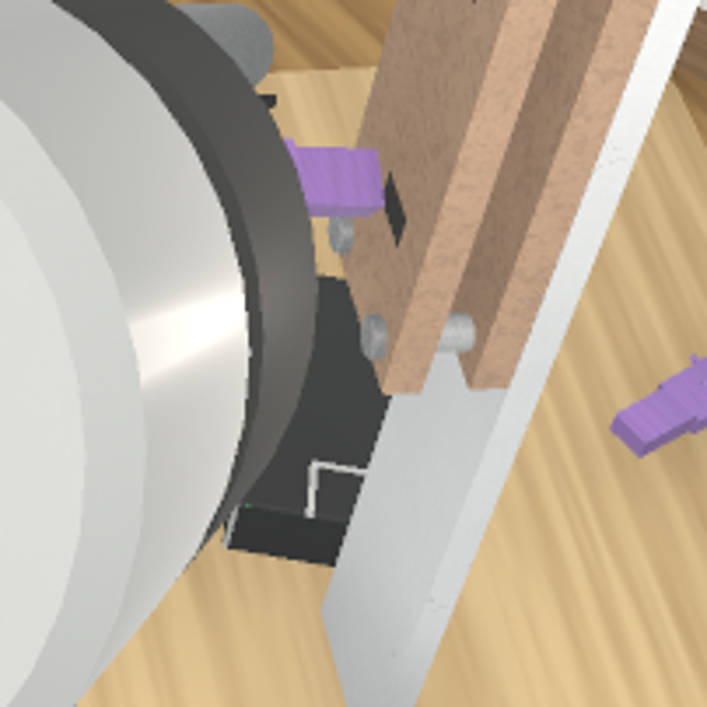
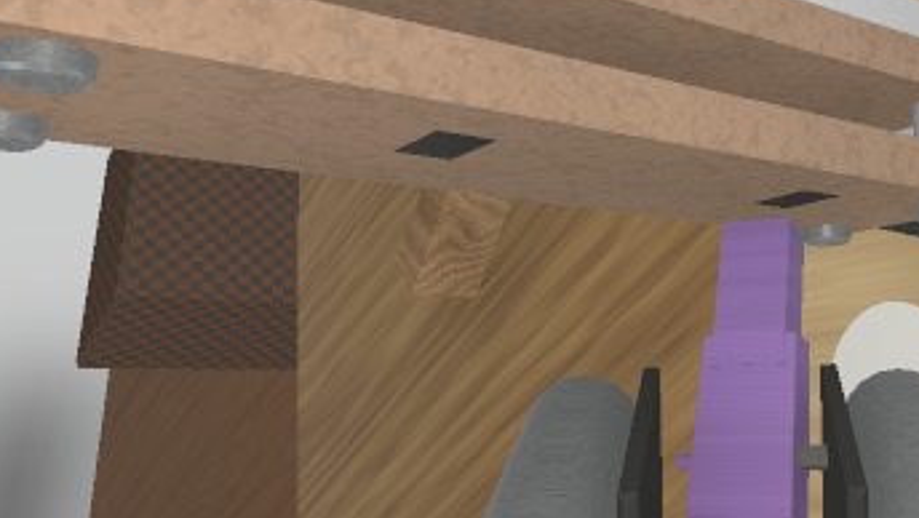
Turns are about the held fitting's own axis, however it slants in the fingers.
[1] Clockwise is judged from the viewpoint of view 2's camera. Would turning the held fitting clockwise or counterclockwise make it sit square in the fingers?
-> Clockwise
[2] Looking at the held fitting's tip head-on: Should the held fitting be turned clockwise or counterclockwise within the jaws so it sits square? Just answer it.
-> Counterclockwise
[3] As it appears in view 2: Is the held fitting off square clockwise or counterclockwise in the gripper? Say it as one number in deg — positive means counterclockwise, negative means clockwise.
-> 23
